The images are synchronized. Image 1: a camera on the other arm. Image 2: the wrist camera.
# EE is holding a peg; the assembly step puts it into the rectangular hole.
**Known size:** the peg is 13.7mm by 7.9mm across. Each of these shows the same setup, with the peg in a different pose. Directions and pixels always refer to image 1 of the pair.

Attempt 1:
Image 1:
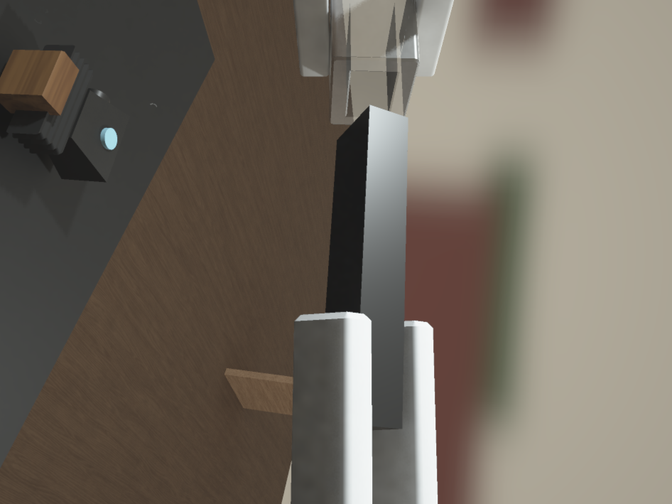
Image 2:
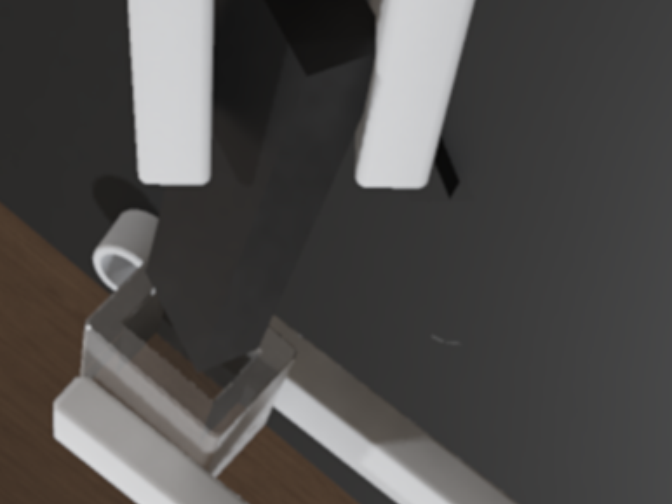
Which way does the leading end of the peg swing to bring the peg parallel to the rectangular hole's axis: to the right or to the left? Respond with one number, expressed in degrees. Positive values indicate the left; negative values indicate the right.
3
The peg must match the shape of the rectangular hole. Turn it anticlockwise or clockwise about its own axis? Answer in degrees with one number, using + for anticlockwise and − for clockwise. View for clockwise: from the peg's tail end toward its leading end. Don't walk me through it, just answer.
23
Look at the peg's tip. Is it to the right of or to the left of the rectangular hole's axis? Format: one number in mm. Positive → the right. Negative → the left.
0
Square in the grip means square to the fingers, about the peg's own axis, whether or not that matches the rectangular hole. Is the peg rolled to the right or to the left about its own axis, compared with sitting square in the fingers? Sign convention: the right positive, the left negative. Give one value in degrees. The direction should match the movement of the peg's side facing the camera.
-27
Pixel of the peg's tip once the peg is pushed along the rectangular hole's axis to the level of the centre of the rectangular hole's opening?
[370, 95]

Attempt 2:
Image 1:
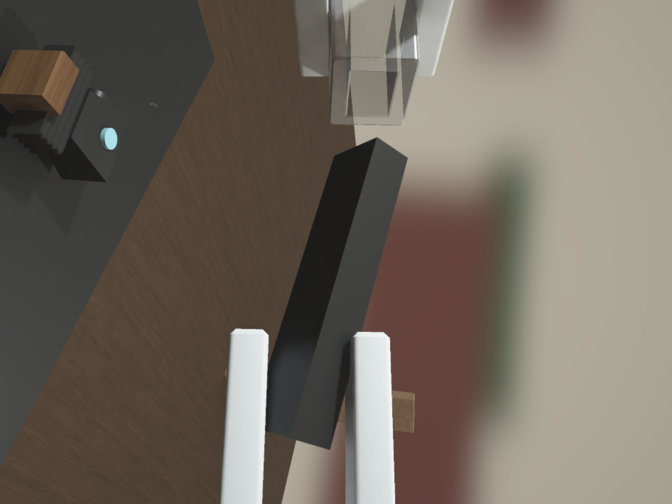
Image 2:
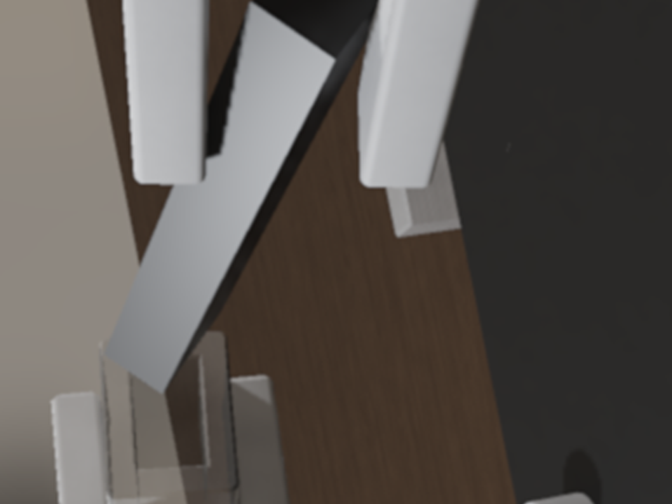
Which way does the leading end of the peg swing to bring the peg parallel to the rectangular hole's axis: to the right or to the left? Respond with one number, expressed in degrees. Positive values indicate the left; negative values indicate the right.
16
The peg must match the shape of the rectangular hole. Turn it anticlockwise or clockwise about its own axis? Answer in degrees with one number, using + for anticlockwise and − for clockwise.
35
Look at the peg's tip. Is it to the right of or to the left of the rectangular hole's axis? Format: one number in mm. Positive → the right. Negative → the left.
0
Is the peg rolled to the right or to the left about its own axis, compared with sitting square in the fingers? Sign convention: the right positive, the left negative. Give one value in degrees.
29
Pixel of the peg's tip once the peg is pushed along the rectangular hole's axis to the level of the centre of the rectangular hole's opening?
[368, 109]

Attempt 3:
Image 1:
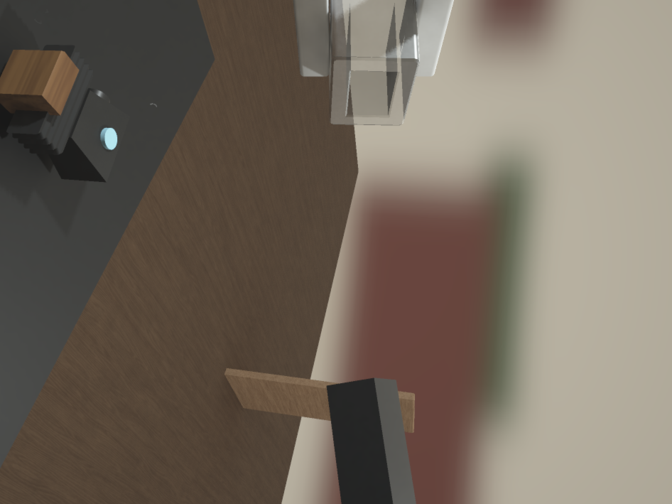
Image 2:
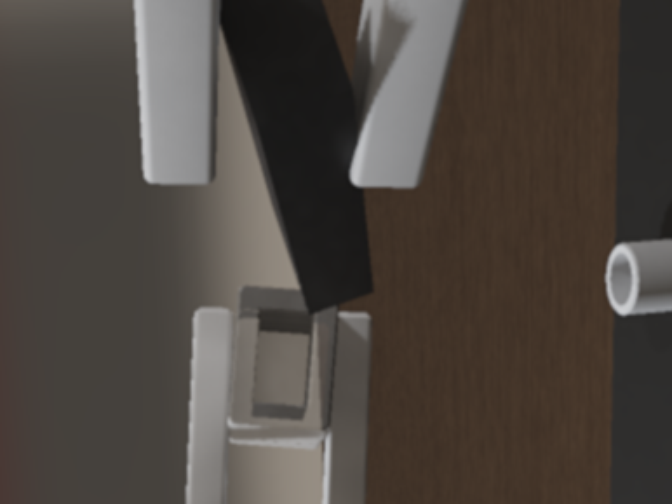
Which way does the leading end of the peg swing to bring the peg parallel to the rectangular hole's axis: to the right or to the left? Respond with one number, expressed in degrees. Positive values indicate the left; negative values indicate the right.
-7
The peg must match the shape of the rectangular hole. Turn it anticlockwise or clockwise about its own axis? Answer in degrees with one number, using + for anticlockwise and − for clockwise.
-23
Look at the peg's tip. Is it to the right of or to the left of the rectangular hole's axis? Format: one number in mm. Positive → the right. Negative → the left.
-2
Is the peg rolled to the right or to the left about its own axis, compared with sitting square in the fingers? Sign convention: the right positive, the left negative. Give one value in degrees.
-19
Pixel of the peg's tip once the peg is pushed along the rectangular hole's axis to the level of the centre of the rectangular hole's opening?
[358, 102]

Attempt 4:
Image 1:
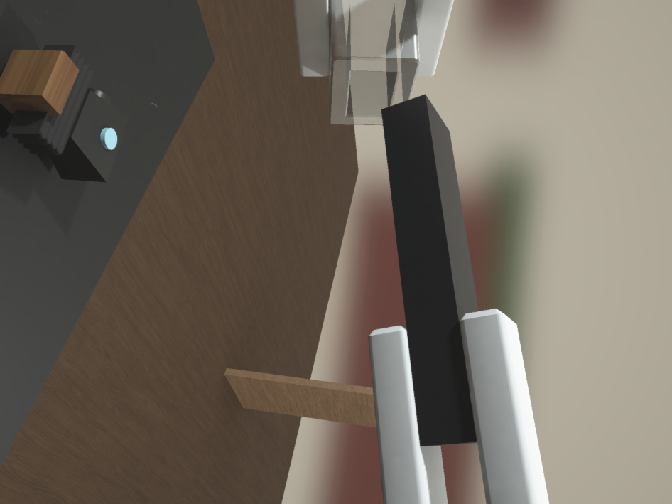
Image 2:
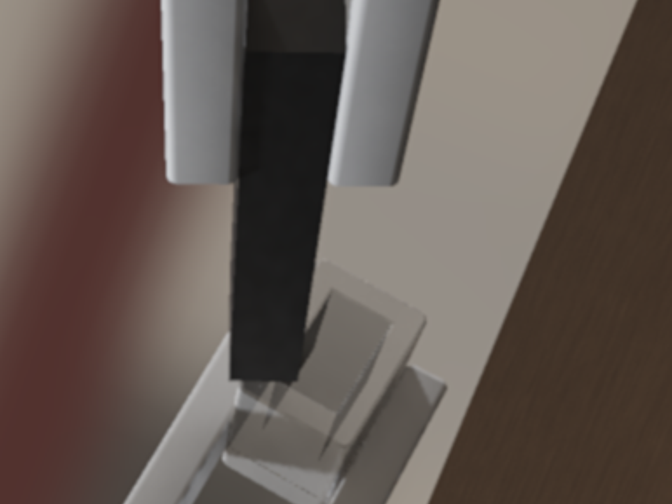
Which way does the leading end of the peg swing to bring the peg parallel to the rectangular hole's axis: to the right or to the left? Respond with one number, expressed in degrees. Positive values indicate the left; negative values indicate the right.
-4
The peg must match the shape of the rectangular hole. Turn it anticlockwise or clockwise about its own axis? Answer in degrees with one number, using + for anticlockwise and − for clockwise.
-30
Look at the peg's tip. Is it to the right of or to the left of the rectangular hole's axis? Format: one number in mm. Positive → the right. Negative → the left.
8
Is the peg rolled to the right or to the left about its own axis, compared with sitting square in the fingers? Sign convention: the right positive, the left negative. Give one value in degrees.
0
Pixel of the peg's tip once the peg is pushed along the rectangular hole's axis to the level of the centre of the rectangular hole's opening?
[414, 72]

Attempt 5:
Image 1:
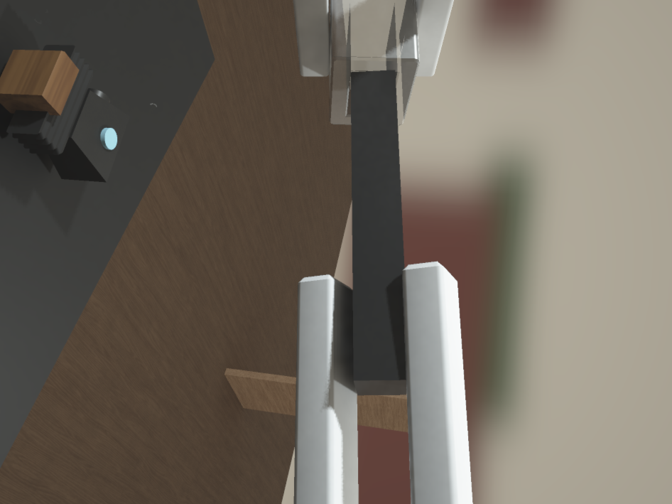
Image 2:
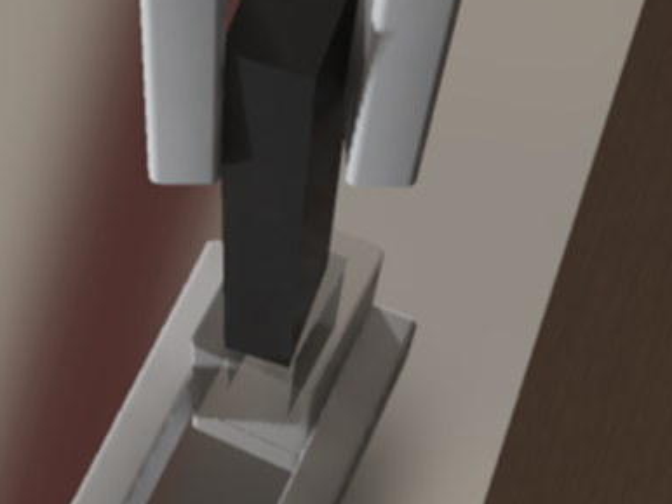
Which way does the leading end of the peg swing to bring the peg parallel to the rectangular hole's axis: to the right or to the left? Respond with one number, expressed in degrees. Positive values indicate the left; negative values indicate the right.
0
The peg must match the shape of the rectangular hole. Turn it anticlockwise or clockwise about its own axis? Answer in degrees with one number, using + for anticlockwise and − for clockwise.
-7
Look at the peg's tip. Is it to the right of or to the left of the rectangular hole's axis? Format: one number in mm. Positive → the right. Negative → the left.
1
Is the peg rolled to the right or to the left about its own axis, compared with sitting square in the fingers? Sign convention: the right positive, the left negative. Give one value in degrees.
19
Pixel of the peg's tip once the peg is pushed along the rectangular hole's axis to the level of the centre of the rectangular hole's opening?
[373, 86]

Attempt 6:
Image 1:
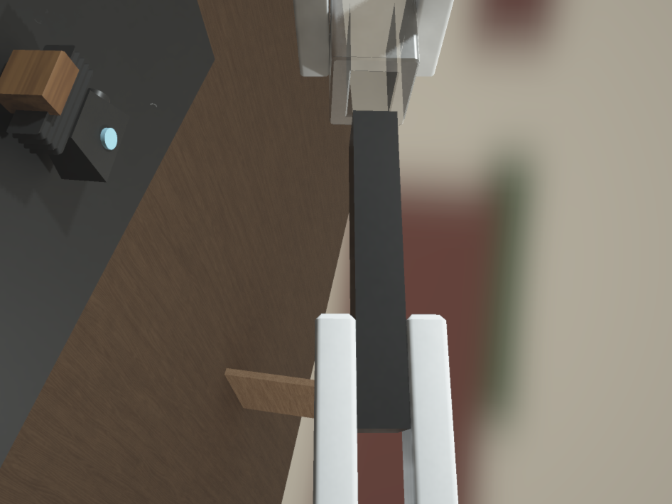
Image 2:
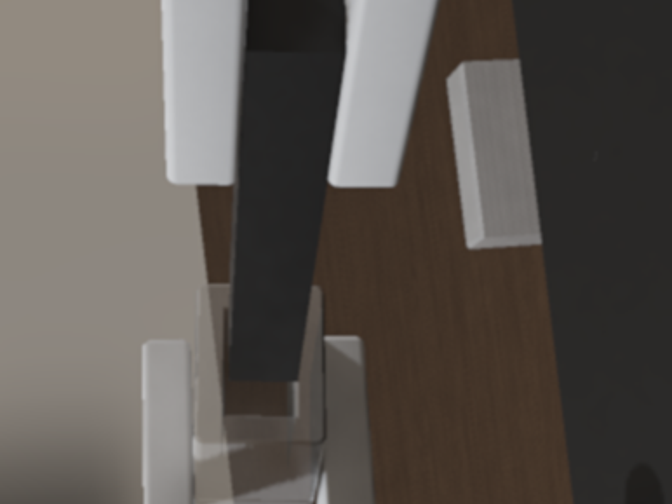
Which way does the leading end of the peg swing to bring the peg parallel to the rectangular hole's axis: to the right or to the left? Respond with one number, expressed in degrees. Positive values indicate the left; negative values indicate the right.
0
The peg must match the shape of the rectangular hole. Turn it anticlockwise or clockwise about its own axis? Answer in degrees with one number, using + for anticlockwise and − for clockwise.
0
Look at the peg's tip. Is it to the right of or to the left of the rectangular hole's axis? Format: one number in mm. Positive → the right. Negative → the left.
0
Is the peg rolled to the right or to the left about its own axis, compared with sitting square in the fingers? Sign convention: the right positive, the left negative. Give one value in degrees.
0
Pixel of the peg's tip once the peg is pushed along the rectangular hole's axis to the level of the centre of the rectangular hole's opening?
[370, 95]
